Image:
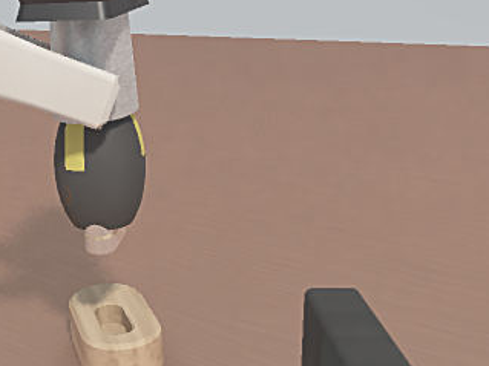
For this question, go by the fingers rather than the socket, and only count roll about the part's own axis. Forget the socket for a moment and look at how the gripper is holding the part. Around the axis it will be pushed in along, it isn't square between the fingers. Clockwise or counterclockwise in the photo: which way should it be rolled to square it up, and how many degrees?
counterclockwise, 26 degrees
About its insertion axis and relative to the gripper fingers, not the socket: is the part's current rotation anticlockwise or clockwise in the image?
clockwise
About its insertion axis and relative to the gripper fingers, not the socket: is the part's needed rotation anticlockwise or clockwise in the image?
anticlockwise
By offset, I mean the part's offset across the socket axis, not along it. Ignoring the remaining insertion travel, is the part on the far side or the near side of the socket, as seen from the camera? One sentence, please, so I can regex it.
It is on the near side.
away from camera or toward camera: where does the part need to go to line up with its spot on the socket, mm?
away from camera, 2.8 mm
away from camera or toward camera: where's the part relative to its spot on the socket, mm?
toward camera, 2.8 mm
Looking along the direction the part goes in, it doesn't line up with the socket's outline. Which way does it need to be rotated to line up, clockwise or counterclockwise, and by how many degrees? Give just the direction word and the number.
counterclockwise 26
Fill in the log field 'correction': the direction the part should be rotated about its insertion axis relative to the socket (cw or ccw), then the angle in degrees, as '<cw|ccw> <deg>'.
ccw 26
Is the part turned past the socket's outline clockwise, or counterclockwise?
clockwise
